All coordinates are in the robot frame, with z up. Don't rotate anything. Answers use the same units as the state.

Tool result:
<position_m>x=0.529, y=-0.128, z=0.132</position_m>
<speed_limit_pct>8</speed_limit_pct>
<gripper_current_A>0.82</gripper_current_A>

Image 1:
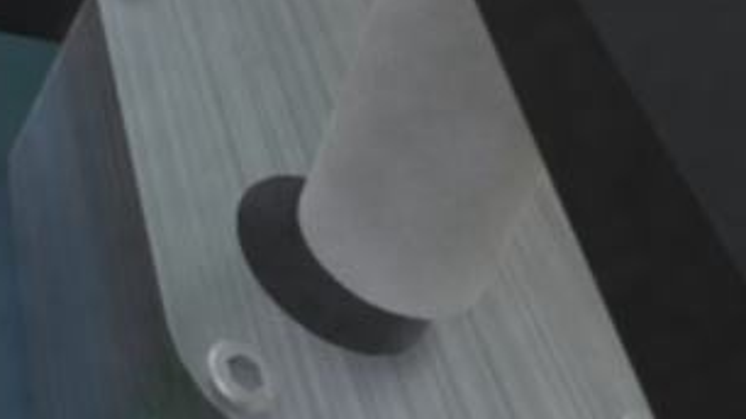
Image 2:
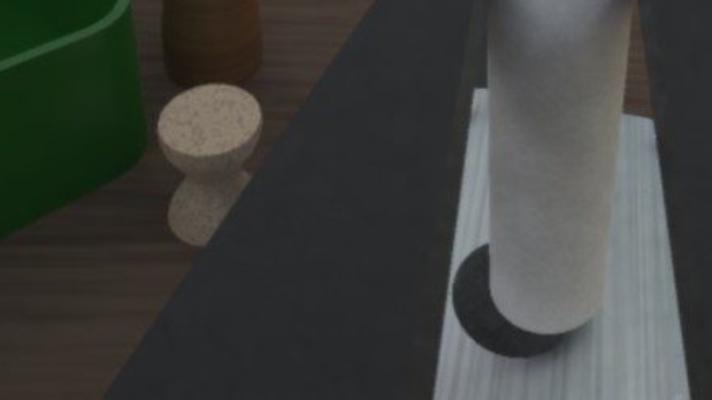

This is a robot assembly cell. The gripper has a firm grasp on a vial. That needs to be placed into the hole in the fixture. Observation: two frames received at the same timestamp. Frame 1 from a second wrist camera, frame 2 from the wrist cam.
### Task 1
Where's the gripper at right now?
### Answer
x=0.529, y=-0.128, z=0.132
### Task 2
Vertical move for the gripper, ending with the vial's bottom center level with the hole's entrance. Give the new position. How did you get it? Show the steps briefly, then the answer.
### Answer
Now at x=0.529, y=-0.128, z=0.132
Move by x=0.000, y=0.000, z=-0.004
x: 0.529 + 0.000 = 0.529
y: -0.128 + 0.000 = -0.128
z: 0.132 - 0.004 = 0.128
=> x=0.529, y=-0.128, z=0.128
